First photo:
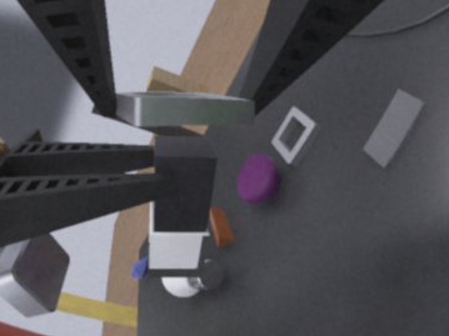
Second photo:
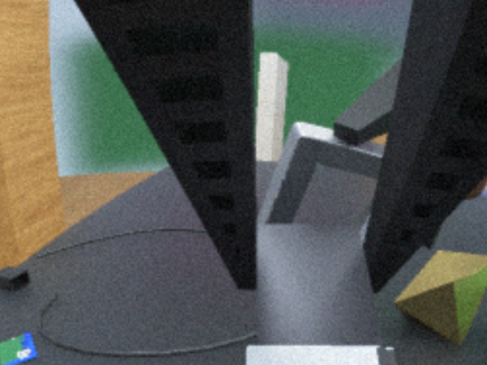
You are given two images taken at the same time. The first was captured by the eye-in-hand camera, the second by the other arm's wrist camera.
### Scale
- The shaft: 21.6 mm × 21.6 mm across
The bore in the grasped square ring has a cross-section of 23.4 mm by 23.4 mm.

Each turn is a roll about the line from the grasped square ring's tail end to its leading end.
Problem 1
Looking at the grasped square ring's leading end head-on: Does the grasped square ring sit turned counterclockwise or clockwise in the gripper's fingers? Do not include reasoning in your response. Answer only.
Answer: clockwise

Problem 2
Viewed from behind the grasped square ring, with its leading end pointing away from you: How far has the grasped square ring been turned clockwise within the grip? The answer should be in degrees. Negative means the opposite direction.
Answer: -17

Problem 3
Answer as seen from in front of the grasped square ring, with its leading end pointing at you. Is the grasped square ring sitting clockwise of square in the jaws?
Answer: yes

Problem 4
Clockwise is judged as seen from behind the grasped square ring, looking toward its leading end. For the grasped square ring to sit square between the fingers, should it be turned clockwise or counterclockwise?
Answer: clockwise
